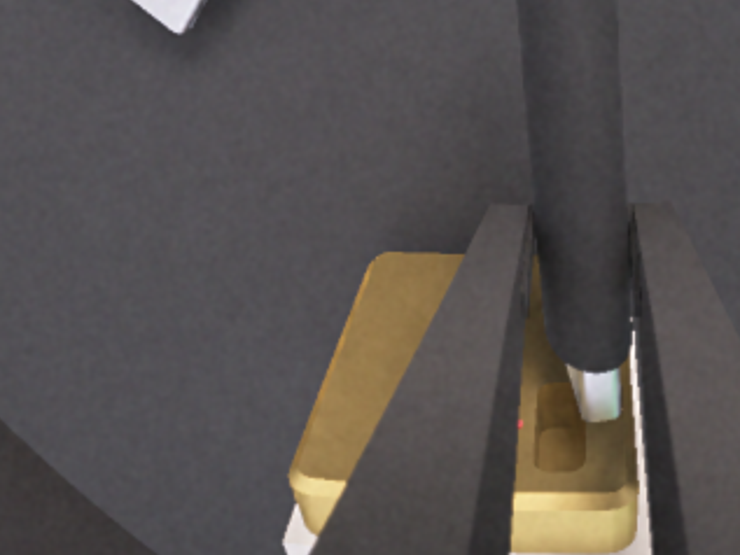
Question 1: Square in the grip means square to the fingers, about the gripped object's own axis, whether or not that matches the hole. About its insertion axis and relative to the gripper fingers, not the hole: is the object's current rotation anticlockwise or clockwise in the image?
anticlockwise
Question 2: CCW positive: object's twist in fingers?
+11°
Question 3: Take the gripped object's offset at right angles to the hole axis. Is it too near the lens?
No
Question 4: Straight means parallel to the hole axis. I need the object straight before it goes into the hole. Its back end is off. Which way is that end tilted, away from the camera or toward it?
Away from the camera.
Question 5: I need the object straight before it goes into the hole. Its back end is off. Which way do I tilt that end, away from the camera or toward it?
Toward the camera.
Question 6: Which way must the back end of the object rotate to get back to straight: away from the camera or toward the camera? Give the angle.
Toward the camera, 4°
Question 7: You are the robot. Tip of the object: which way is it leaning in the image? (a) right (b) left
a
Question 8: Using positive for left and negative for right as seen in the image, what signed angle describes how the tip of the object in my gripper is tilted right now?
-3°
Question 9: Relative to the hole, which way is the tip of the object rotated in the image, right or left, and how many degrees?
Right, 3 degrees
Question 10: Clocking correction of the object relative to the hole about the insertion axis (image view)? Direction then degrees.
CW 11 deg
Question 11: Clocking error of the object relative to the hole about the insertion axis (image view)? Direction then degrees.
CCW 11 deg
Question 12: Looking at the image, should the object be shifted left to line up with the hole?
Yes
